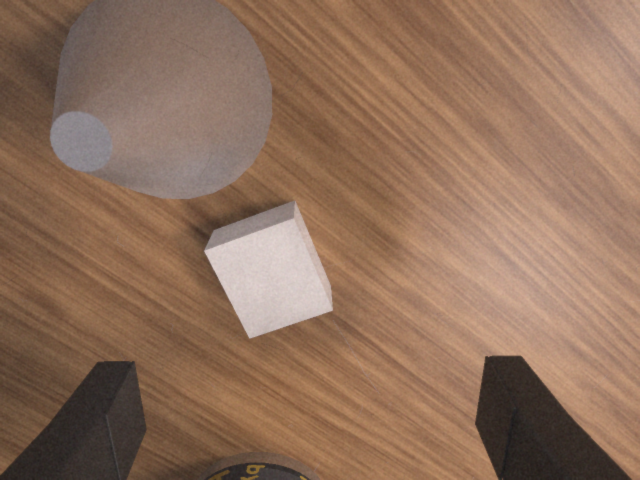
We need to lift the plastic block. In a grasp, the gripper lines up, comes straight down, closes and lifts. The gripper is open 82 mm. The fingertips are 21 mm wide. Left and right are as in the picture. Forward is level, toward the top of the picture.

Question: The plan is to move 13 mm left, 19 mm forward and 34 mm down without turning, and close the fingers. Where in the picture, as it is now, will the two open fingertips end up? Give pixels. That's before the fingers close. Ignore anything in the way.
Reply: [123, 263] and [406, 260]

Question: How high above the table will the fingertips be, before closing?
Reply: 8 mm

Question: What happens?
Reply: It's held firmly, and lifts cleanly.

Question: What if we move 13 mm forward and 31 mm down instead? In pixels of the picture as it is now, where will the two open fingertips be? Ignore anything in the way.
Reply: [167, 286] and [451, 283]

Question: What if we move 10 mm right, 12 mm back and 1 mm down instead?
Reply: [190, 431] and [513, 425]

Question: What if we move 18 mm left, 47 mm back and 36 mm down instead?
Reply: [139, 433] and [377, 429]

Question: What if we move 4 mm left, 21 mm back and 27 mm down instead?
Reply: [163, 391] and [429, 387]

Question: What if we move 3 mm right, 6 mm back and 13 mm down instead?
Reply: [168, 383] and [471, 378]

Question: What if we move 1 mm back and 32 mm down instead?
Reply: [174, 327] and [446, 324]
